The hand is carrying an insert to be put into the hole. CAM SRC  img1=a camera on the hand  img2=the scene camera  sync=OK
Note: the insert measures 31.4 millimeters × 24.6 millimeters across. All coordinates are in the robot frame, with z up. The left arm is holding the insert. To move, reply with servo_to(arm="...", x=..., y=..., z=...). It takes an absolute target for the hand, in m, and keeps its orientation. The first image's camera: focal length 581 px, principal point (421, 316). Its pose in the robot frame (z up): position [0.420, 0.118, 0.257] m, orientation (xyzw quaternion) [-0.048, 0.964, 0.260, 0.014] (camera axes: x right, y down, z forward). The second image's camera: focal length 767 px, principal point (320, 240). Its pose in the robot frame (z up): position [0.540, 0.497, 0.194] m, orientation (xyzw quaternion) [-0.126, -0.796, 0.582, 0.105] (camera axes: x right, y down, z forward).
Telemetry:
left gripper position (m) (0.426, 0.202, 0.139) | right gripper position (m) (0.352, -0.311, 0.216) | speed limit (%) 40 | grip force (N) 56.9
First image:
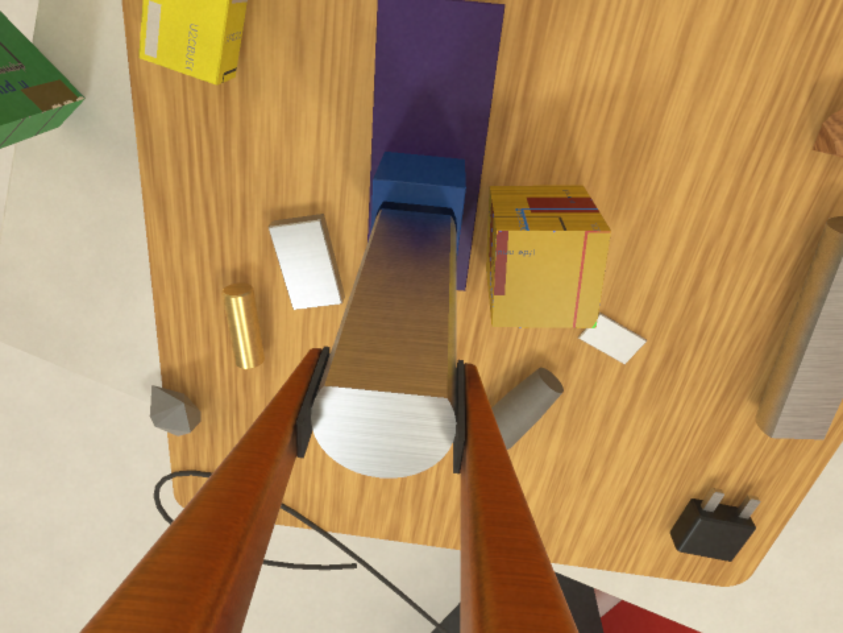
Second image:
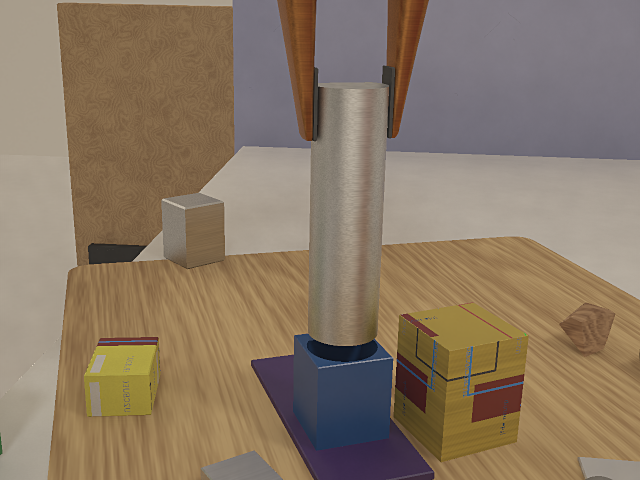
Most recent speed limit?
40%
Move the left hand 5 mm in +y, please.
servo_to(arm="left", x=0.426, y=0.207, z=0.139)
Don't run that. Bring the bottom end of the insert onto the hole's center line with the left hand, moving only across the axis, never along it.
servo_to(arm="left", x=0.426, y=0.202, z=0.139)
